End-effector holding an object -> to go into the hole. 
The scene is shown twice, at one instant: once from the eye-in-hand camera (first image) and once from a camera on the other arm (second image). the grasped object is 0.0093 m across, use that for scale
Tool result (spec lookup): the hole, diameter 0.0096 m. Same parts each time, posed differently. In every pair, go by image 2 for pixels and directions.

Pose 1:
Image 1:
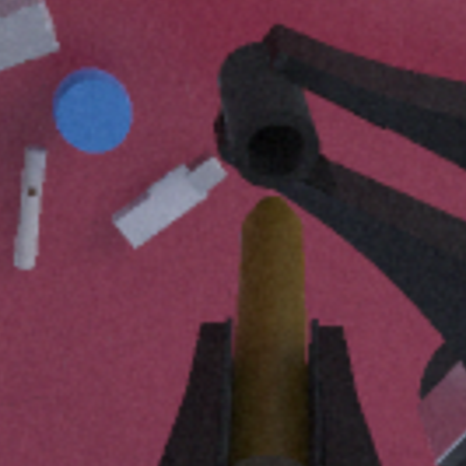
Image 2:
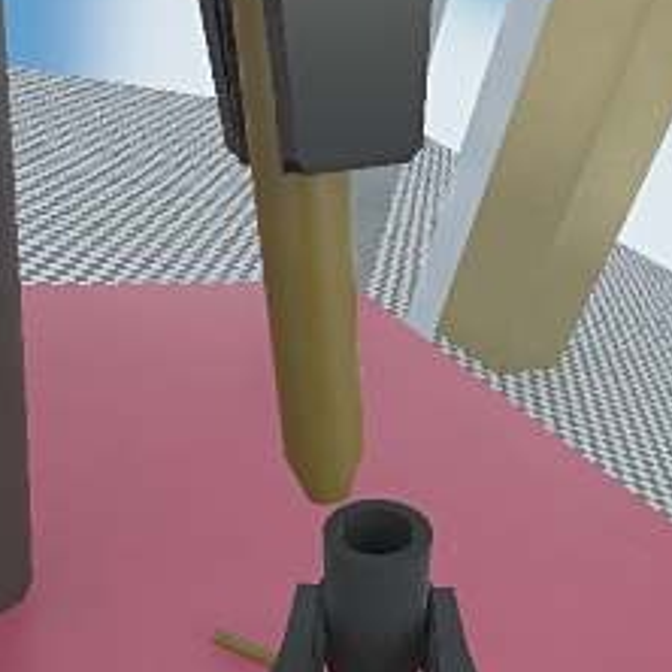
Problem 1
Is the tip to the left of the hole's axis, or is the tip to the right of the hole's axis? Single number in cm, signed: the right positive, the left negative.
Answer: -0.6
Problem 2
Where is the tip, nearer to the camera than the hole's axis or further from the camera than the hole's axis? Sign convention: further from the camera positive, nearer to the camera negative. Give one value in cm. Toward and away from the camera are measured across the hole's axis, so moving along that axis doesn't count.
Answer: -0.2
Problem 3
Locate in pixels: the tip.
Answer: [328, 494]
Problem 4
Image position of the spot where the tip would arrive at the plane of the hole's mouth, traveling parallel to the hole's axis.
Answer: [328, 539]

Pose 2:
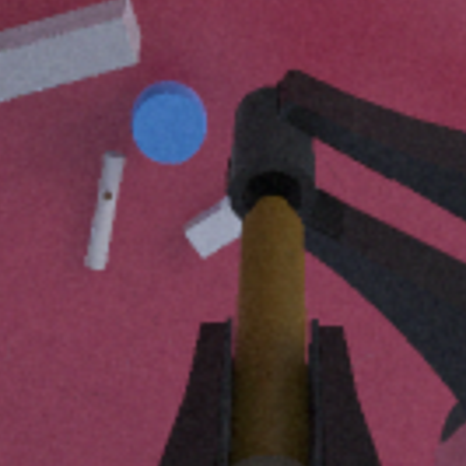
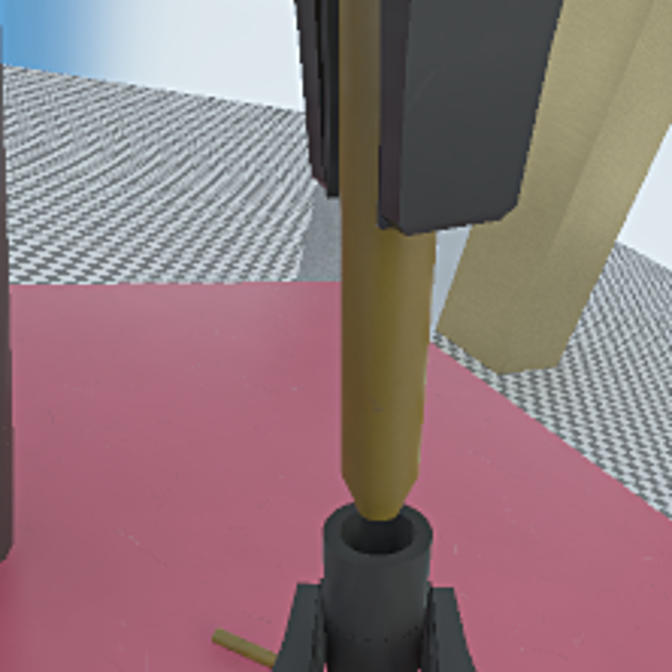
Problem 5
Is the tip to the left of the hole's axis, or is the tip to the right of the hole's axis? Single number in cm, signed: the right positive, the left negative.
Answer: 0.0
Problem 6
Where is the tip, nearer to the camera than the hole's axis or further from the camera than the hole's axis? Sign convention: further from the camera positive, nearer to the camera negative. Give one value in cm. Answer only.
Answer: 0.0
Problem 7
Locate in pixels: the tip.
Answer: [378, 508]
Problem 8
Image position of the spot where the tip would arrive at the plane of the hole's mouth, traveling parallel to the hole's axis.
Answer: [377, 531]

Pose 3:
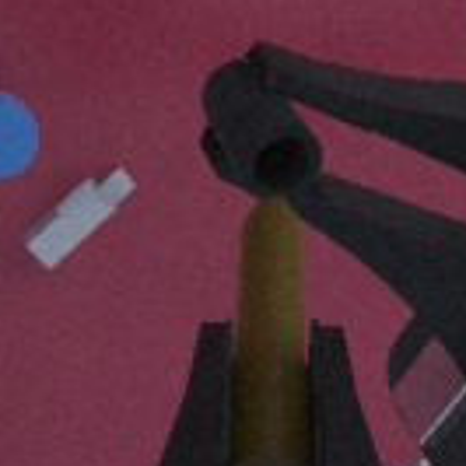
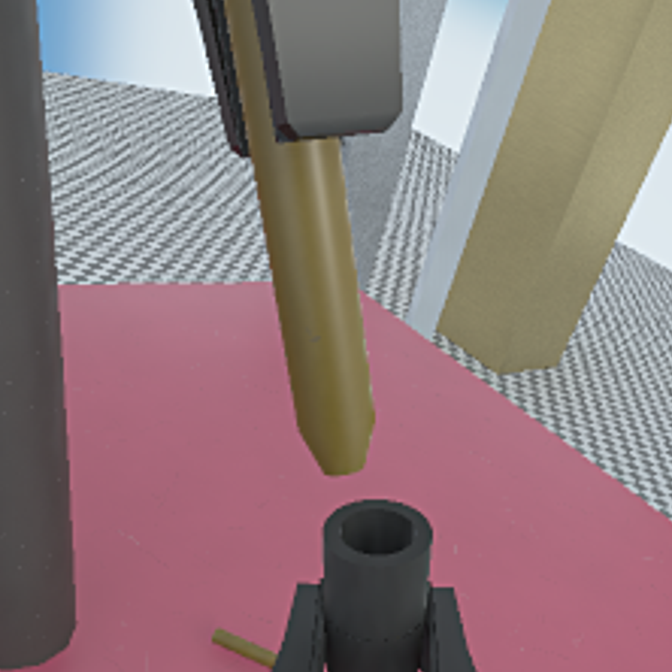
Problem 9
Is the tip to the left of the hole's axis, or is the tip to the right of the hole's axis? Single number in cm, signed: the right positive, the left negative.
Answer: -0.4
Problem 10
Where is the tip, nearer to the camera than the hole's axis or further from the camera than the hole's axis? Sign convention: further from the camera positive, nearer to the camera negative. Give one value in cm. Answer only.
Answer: 0.2
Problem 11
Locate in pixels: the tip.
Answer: [343, 469]
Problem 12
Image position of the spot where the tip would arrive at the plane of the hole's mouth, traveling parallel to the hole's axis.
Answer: [343, 520]

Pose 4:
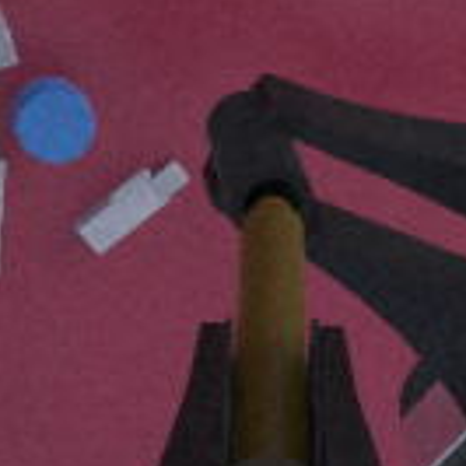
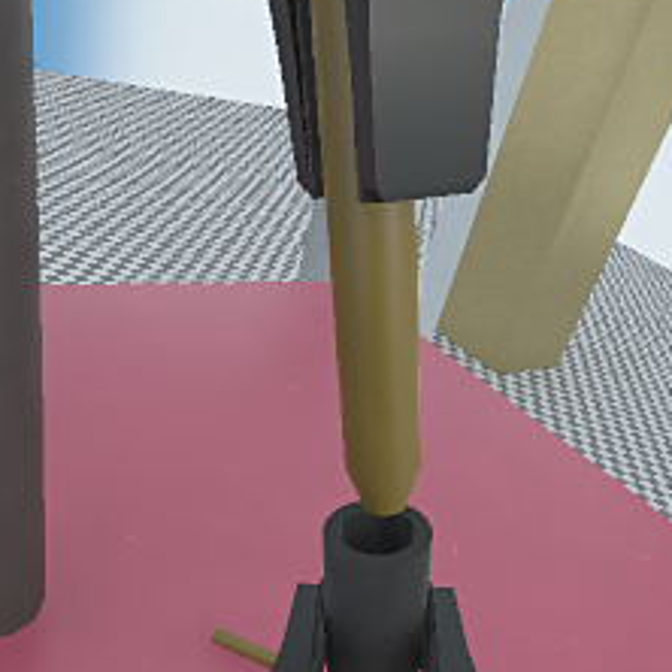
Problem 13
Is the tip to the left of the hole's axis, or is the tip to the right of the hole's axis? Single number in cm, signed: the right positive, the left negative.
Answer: 0.1
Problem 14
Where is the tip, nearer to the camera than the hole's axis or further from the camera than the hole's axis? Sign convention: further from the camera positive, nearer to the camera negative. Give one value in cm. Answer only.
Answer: 0.1
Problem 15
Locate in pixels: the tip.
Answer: [385, 506]
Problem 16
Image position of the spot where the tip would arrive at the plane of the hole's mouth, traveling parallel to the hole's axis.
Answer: [384, 526]

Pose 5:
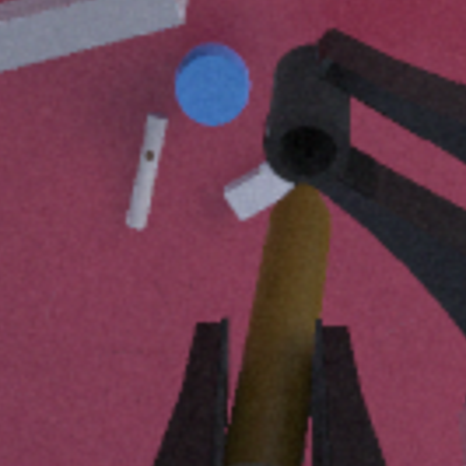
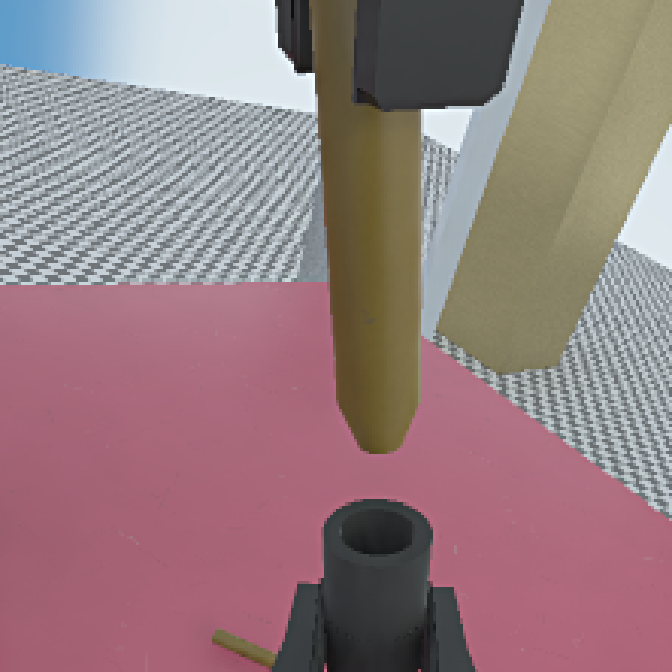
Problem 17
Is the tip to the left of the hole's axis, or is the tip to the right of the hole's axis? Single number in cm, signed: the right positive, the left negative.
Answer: 0.0
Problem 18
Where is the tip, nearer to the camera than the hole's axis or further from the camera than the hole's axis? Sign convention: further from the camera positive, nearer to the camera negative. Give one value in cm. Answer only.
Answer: 0.0
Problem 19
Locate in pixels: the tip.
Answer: [380, 443]
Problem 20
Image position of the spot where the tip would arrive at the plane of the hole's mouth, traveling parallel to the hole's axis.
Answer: [376, 531]
